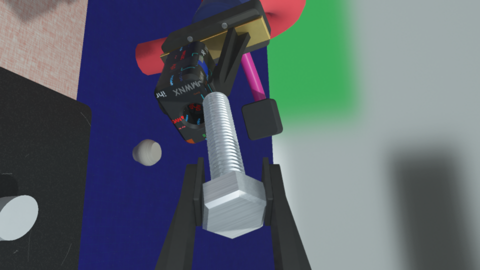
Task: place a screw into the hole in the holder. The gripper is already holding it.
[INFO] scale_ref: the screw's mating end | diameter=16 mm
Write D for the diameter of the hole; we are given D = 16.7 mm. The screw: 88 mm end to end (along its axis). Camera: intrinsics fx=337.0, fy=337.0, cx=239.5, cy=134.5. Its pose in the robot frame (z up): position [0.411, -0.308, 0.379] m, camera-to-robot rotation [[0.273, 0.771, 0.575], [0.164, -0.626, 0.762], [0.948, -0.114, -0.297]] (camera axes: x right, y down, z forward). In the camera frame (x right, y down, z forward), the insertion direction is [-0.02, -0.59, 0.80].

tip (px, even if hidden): (215, 102)
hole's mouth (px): (195, 115)
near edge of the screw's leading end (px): (217, 92)
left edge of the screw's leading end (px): (203, 101)
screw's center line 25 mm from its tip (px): (219, 126)
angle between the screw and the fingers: 8°
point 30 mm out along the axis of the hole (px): (190, 144)
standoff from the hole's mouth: 11.6 mm
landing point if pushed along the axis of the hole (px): (216, 93)
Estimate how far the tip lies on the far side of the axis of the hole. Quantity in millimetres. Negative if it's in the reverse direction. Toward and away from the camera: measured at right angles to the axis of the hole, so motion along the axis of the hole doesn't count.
-19.2
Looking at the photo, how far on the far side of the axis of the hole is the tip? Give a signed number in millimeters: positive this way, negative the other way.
-19.2
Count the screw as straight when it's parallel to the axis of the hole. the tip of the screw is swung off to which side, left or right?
left
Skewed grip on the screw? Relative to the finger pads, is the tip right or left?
left
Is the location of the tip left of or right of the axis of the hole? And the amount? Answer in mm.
right, 11.6 mm
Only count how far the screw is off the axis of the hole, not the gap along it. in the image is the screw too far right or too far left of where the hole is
too far right
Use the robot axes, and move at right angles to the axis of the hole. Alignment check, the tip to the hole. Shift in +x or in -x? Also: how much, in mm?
+x, 12.3 mm
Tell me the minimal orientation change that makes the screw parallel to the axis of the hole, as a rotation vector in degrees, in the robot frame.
[7, 0, -3]
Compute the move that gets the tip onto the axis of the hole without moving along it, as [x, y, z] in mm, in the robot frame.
[12.3, -3.5, -18.4]
